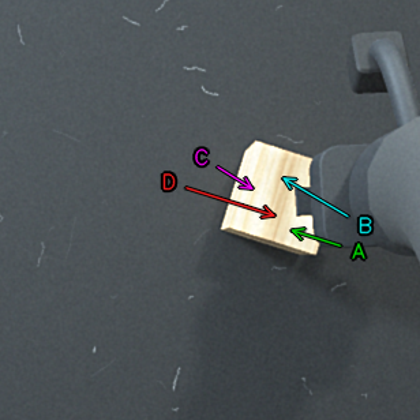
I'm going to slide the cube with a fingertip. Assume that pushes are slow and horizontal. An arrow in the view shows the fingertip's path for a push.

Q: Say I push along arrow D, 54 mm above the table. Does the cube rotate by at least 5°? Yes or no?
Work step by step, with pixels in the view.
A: The push goes from (186, 187) to (273, 215).
In the view, it goes mostly right.
The center of mass is at (278, 200). Projected to the push's height, it's at (283, 198).
The push's line passes below the center of mass.
Pushing right, below the center of mass, turns it counterclockwise.
Answer: Yes
